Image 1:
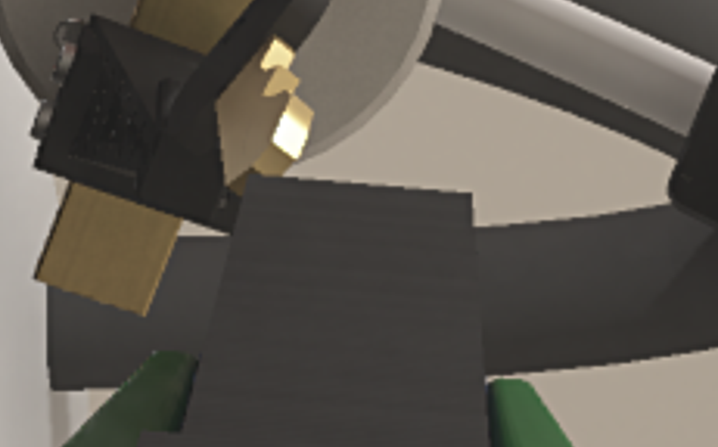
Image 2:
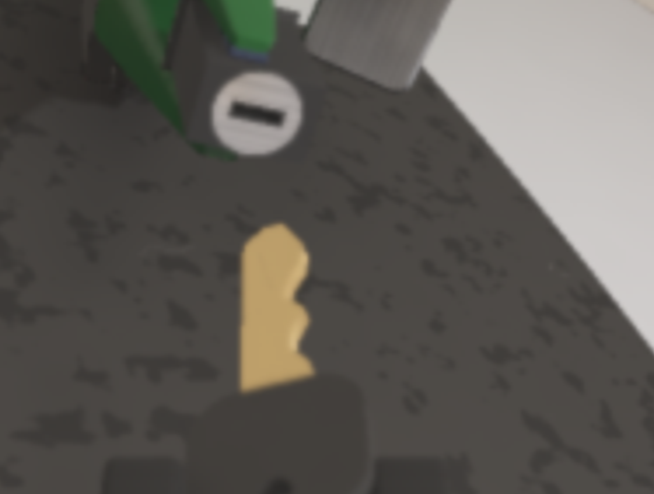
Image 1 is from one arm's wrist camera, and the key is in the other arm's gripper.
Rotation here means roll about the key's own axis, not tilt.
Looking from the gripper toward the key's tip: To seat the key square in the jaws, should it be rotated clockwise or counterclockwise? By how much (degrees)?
Clockwise, 18°

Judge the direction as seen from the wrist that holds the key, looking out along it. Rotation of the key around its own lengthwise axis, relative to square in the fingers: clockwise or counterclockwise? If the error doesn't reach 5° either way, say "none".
Counterclockwise
